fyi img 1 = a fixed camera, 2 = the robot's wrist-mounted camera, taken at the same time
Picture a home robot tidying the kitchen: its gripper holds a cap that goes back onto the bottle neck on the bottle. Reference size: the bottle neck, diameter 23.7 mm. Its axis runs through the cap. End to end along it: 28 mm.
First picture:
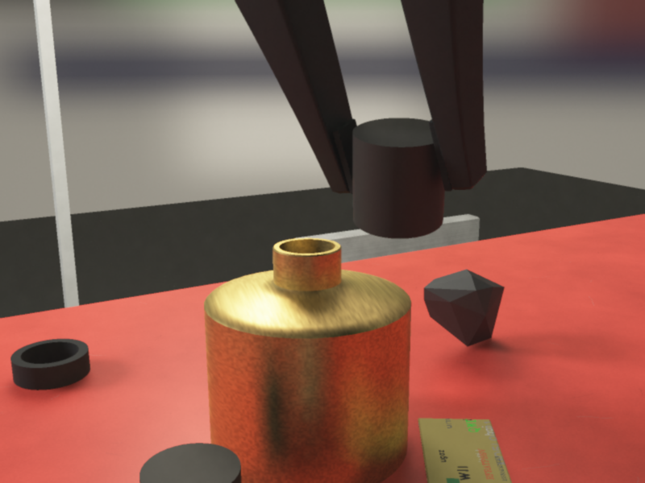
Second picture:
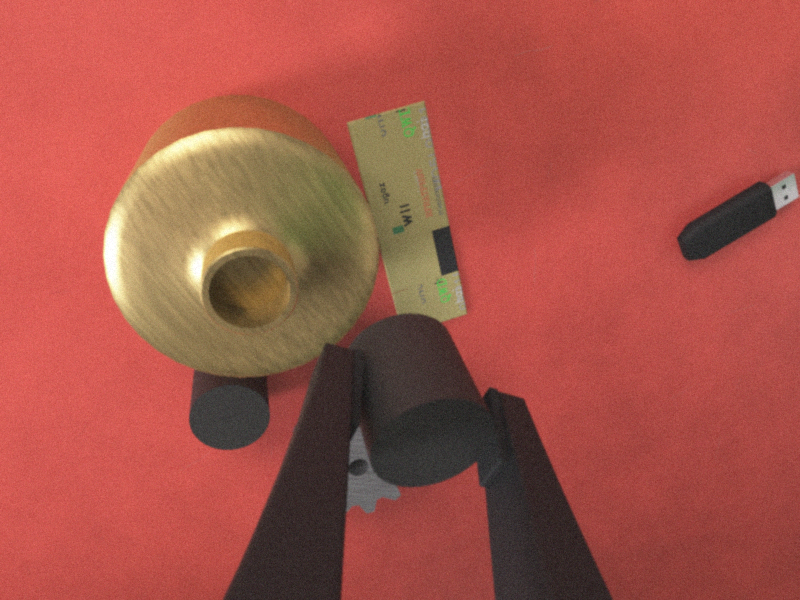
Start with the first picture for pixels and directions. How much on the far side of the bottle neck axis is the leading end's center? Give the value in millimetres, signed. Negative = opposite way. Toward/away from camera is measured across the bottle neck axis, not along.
-22.1

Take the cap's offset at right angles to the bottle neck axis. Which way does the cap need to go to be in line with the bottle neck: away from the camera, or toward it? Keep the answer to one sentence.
It needs to go away from the camera.

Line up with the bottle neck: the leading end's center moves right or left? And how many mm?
29.5 mm left

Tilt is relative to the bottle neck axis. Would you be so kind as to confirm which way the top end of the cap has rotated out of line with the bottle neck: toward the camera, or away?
Toward

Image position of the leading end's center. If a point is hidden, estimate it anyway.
[397, 219]

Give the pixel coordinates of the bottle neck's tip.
[307, 246]

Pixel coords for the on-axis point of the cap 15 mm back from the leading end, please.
[399, 173]

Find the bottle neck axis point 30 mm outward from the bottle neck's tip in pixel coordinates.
[306, 159]

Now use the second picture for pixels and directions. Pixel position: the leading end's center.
[398, 357]

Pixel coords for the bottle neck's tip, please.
[250, 292]

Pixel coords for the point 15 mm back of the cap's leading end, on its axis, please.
[415, 400]

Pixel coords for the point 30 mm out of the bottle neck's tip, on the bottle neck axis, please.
[253, 354]

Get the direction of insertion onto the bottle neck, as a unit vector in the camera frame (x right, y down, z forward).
[-0.23, -0.43, 0.88]

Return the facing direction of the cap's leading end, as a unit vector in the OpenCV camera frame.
[-0.26, -0.60, 0.76]

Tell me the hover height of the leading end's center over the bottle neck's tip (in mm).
14.6

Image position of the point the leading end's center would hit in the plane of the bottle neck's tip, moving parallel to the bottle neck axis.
[386, 329]

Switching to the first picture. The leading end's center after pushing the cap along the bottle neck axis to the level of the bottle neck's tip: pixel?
[396, 264]
